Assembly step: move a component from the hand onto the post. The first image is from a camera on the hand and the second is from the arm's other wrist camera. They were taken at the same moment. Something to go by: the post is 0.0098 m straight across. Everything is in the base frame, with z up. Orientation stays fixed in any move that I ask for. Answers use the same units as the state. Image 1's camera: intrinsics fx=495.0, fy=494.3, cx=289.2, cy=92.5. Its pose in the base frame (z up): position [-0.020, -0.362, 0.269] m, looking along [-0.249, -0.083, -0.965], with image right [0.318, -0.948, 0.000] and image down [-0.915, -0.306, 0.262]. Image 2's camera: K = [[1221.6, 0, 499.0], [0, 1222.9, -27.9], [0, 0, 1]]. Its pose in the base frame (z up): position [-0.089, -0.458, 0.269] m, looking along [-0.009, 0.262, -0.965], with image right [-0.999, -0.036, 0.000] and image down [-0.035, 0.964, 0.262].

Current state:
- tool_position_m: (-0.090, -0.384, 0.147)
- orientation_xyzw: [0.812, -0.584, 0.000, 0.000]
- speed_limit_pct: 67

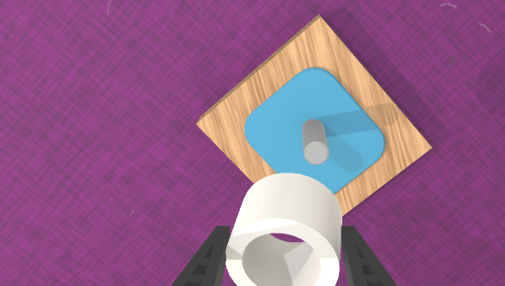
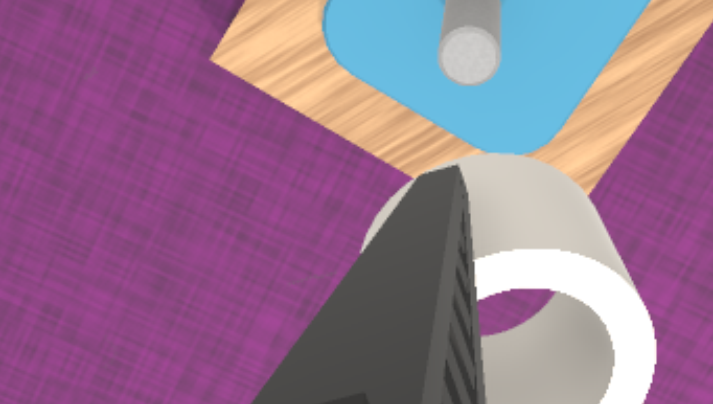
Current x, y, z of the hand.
(-0.090, -0.384, 0.147)

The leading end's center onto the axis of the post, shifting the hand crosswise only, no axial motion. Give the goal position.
(-0.087, -0.393, 0.147)

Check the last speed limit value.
67%
